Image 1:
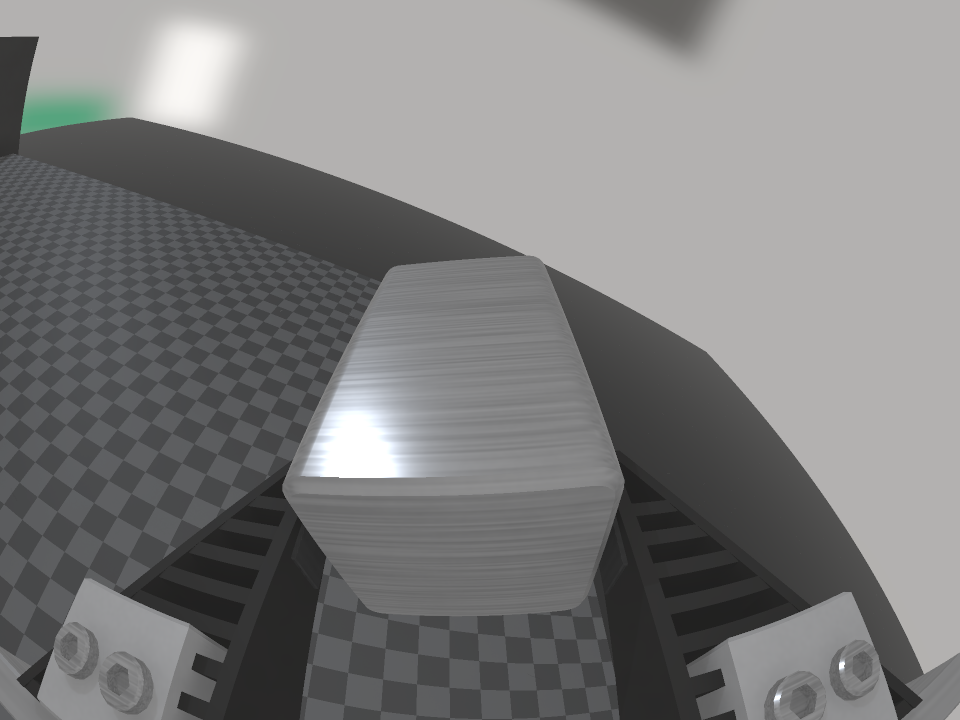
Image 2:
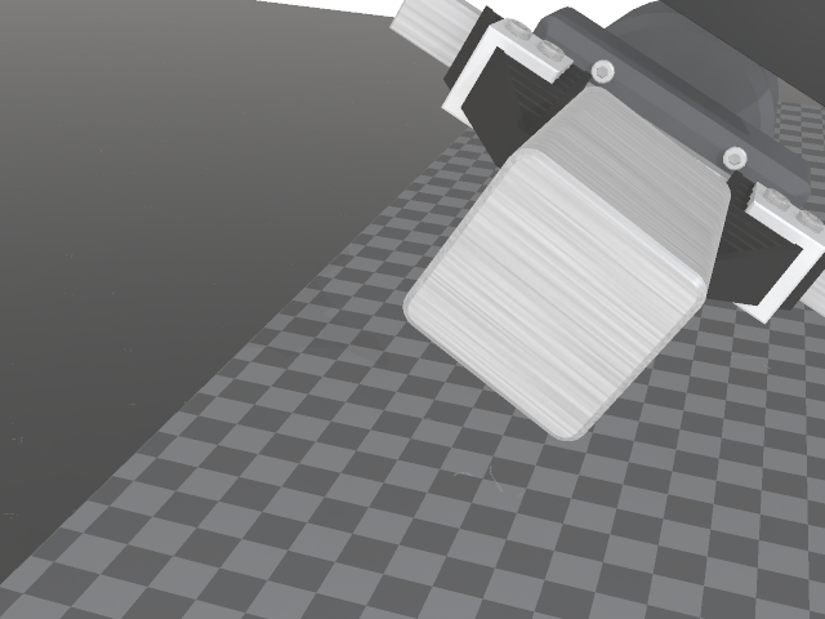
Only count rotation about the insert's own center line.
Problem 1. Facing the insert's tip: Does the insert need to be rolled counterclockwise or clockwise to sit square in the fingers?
Counterclockwise
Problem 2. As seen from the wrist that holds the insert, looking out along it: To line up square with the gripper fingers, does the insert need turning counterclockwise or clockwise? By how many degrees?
4.3° clockwise
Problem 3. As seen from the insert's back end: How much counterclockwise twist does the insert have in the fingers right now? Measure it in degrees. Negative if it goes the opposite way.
4.3
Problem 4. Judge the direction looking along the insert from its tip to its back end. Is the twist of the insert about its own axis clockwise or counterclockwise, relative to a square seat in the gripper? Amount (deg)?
4.3° clockwise
